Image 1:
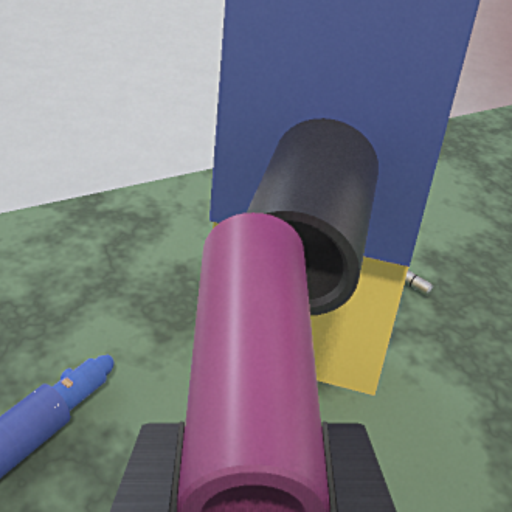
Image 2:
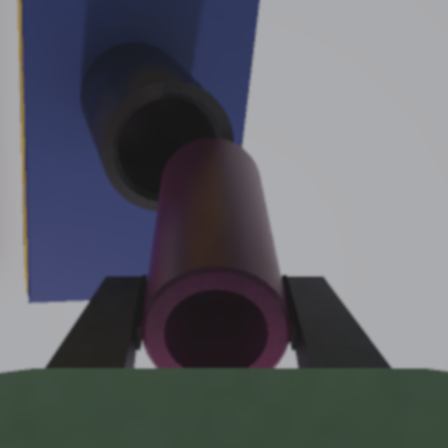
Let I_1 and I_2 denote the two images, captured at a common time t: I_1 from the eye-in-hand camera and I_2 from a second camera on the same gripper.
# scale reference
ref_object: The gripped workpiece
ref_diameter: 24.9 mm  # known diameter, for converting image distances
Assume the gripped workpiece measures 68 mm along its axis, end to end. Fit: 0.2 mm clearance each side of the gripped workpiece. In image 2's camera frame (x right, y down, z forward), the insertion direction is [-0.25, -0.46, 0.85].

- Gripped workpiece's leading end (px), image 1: [253, 254]
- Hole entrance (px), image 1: [294, 265]
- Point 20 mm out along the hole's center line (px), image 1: [277, 318]
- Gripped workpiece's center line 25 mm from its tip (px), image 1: [253, 327]
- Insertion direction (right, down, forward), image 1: [0.25, -0.47, 0.85]
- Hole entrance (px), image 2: [169, 149]
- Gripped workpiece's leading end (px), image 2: [211, 186]
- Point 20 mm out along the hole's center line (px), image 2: [187, 176]
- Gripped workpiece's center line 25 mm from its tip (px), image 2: [212, 227]
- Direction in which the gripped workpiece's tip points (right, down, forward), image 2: [0.00, -0.47, 0.88]
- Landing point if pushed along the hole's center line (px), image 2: [203, 175]
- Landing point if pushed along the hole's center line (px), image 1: [260, 236]

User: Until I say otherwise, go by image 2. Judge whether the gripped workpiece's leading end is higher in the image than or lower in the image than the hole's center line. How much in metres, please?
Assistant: 0.0078 m lower

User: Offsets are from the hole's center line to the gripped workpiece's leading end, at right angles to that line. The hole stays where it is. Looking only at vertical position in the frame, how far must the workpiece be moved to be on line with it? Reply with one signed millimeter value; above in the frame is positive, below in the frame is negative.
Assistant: +7.8 mm

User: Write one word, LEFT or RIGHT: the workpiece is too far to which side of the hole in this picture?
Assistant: RIGHT

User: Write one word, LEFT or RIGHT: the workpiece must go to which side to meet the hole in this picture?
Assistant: LEFT

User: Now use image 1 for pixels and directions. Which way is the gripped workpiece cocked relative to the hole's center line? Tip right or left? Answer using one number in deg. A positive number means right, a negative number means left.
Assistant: -14

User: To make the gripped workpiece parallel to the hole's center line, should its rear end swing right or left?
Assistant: Left
